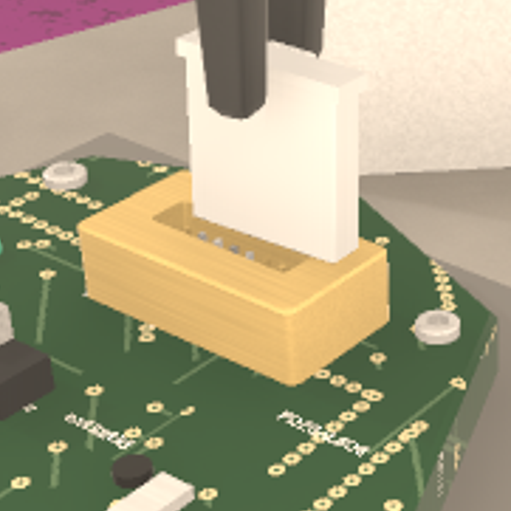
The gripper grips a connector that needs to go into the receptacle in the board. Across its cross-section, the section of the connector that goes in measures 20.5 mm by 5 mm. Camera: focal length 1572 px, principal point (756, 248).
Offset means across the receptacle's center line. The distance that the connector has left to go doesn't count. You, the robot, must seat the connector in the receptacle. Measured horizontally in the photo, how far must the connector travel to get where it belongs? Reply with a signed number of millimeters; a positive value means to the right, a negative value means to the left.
-4.9 mm
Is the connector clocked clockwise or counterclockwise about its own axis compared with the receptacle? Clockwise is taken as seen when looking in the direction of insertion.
counterclockwise
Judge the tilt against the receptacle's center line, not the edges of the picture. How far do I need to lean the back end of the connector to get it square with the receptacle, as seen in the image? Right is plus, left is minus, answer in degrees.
-3°
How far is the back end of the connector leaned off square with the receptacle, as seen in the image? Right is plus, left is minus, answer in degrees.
3°
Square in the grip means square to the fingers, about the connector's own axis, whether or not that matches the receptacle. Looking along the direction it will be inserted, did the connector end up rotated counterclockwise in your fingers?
No
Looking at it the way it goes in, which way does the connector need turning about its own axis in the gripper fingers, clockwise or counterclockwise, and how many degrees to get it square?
12° counterclockwise
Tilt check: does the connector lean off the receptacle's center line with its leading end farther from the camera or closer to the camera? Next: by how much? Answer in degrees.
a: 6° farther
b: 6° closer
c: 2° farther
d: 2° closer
d
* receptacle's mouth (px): (232, 235)
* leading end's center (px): (275, 232)
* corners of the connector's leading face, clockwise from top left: (191, 216), (219, 201), (359, 248), (334, 265)
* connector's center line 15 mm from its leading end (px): (272, 118)
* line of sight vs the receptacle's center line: 59°
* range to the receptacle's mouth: 19.8 cm
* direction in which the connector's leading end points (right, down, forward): [-0.12, 0.87, 0.47]
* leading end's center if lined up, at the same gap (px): (232, 232)
